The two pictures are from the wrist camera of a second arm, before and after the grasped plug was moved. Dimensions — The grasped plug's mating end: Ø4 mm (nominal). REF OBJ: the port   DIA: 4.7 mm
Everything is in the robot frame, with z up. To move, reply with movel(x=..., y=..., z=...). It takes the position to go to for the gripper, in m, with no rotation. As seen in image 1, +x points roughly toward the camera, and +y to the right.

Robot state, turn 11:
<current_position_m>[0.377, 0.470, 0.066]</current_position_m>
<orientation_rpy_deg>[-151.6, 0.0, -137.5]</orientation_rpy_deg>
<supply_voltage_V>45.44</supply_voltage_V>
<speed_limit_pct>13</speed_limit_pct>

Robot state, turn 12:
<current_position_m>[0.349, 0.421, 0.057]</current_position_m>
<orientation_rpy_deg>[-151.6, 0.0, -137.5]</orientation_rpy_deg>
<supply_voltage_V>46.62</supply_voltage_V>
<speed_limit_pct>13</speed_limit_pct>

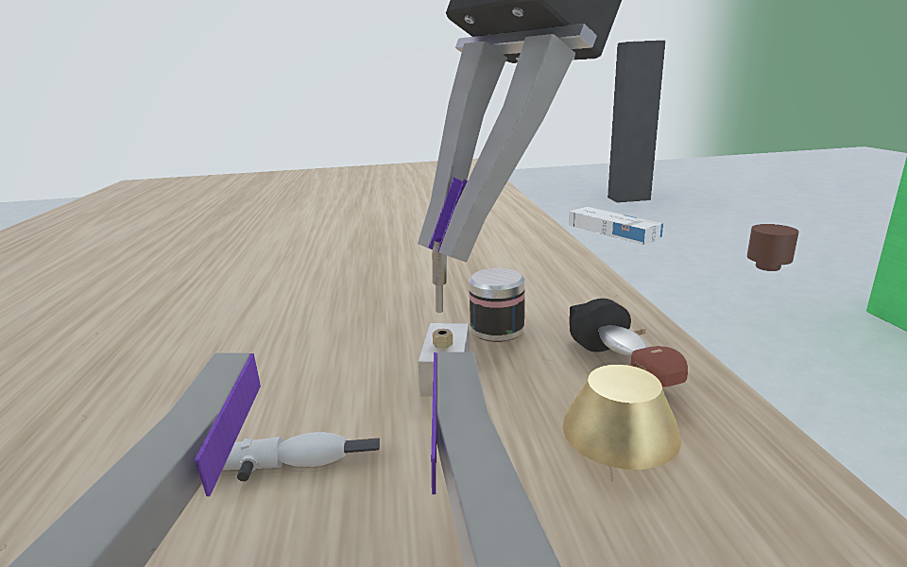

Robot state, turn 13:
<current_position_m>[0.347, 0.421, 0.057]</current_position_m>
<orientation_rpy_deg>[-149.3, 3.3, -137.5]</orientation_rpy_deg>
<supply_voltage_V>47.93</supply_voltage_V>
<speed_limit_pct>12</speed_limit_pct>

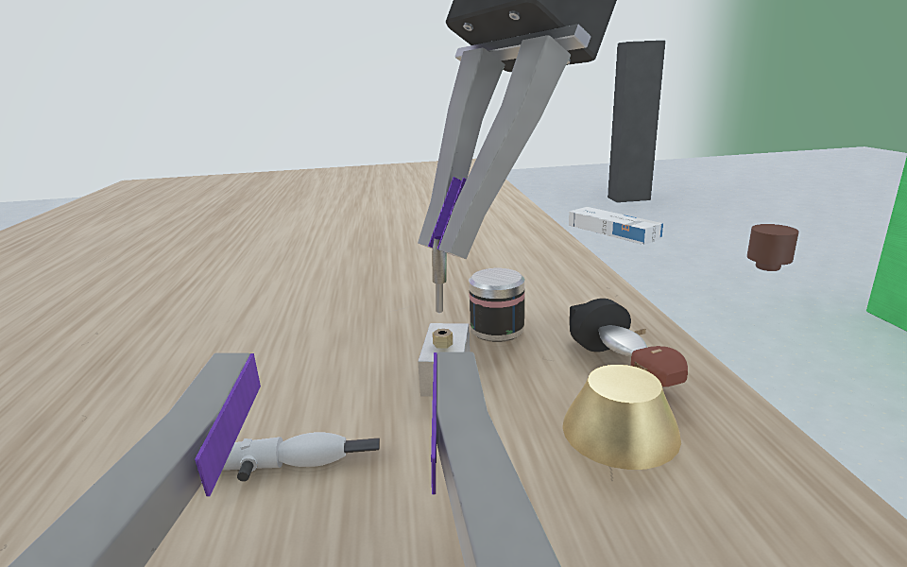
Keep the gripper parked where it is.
movel(x=0.347, y=0.421, z=0.057)
